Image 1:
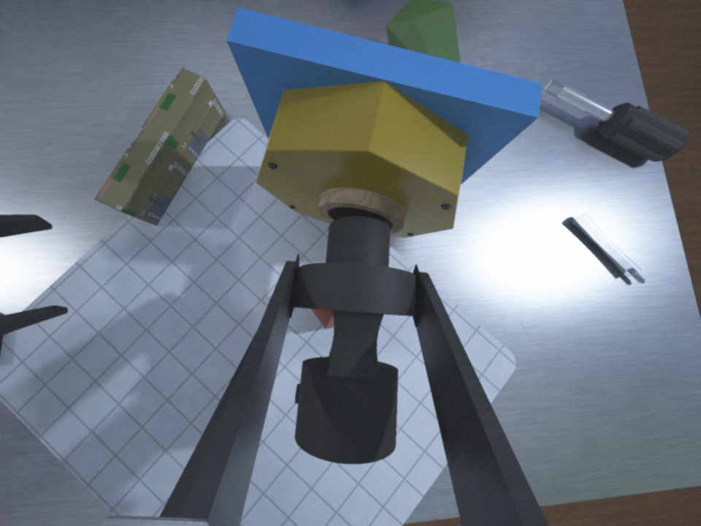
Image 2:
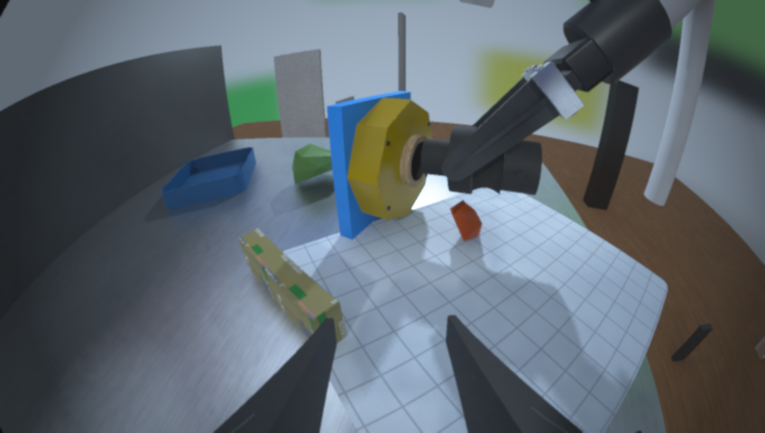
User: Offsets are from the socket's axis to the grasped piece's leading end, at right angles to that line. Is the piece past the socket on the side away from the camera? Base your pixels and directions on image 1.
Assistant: No

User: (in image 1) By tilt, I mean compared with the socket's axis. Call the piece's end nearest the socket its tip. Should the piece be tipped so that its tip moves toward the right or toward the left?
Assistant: Its tip should move toward the right.

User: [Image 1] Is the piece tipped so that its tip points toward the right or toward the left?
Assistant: Its tip points toward the left.

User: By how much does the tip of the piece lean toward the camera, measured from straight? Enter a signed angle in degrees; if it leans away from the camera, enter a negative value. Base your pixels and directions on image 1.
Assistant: -3.5°

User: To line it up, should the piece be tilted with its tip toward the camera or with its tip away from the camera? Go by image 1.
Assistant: Tilt it 3.5° with its tip toward the camera.

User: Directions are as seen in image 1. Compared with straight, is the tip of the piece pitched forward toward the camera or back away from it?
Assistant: The tip is pitched back away from the camera.
